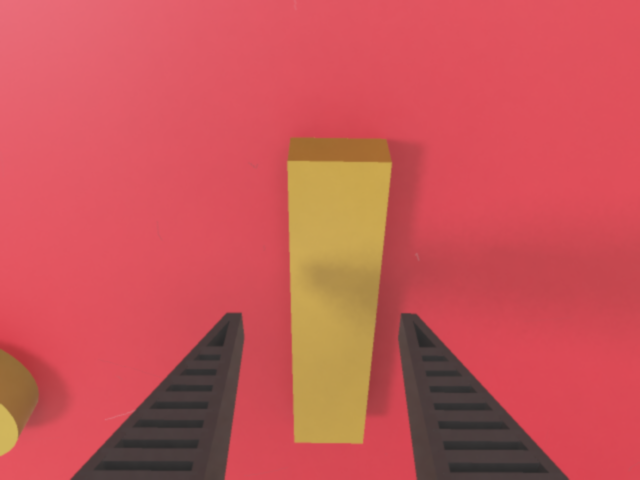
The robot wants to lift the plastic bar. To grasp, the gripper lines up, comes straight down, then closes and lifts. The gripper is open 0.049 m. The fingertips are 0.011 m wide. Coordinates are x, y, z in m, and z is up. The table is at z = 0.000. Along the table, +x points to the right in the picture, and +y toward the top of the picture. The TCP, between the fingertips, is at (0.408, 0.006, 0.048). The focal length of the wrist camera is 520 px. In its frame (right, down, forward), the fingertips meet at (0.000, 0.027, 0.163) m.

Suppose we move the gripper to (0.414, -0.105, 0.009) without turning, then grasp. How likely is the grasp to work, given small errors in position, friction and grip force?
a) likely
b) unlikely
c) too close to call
a

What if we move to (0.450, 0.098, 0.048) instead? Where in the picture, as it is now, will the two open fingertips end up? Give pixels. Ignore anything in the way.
(403, 12) and (634, 13)

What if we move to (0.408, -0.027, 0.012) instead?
(261, 321) and (381, 321)

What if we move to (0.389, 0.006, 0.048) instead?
(183, 324) and (338, 325)

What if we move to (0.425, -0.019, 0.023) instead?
(302, 324) and (430, 325)

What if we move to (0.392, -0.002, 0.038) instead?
(201, 319) and (346, 320)
